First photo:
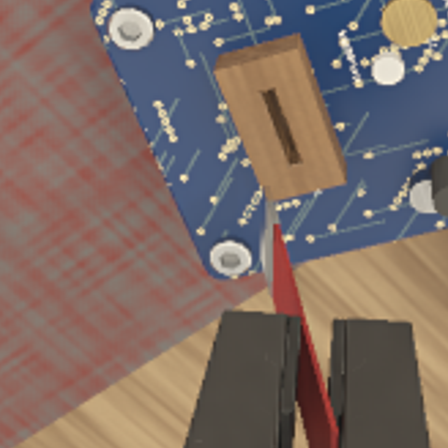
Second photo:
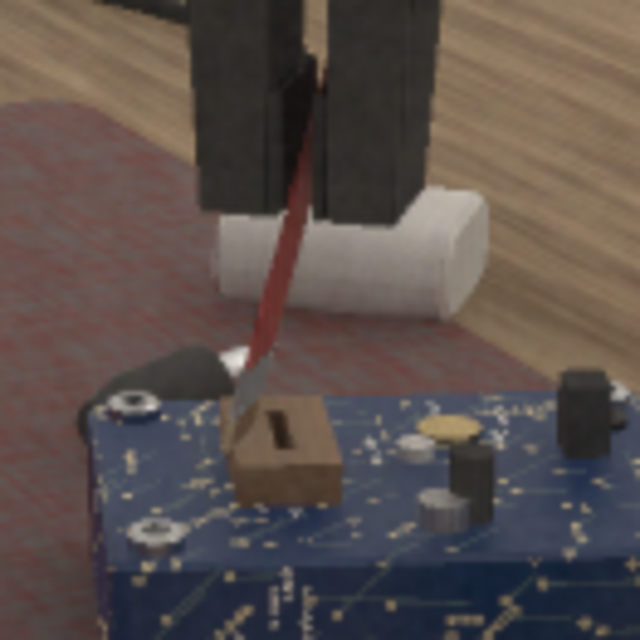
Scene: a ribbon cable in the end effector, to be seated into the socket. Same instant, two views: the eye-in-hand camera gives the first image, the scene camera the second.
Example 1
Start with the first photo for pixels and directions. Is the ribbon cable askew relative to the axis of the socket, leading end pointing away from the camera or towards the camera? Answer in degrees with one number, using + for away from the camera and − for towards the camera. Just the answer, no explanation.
6
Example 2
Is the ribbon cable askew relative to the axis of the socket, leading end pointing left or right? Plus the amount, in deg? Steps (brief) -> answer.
Leading end at x=265, y=221
30 mm back along its center line: x=301, y=359
If it were straight, that would be at x=241, y=376
The difference has a component of 56.6 px right
At about 8.63 px/mm, that's 56.6 / 8.63 = 6.6 mm
Its rear end leans asin(6.6 / 30) = 13° that way, so its leading end points left
=> Left, 13 degrees
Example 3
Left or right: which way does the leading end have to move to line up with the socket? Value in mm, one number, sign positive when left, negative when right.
-0.3
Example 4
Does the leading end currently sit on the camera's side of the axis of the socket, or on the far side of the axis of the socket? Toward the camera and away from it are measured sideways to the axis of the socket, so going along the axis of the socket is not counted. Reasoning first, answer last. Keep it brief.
The first photo: leading end at x=265, y=221, socket at x=281, y=128
The second photo: leading end at x=237, y=437, socket at x=280, y=429
Let g be the gap along the axis, d the offset away from the first photo's camera, and s the offset to the right in the first photo
s ≈ -0.3 mm
In the first photo it looks 13.3 mm out along the axis: 0.52 g + 0.86 d = 13.3
In the second photo it looks -0.9 mm out along the axis: 0.93 g - 0.34 d - 0.12 s = -0.9
Solving: g = 3.8 mm, d = 13.2 mm
=> Far side
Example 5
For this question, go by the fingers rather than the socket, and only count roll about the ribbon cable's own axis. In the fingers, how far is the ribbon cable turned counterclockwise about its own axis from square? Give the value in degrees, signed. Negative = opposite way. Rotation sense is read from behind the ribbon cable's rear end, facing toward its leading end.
1
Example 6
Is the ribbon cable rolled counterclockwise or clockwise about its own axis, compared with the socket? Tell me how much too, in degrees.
Clockwise, 21 degrees
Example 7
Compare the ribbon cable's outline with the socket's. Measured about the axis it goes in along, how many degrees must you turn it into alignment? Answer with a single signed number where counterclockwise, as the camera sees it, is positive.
+21 degrees
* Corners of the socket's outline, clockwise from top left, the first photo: x=260, y=93, x=273, y=90, x=301, y=163, x=289, y=166
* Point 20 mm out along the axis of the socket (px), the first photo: x=268, y=212
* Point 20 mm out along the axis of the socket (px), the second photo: x=282, y=266
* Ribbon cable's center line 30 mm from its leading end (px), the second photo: x=303, y=189
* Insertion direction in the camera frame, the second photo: [0.00, 0.93, 0.37]
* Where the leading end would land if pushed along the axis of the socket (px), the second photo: x=236, y=468
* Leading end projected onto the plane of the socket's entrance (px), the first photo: x=267, y=205
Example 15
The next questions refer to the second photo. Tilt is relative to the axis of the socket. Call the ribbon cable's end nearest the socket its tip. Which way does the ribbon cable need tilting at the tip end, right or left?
Right
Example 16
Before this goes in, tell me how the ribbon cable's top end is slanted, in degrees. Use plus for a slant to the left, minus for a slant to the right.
-14°
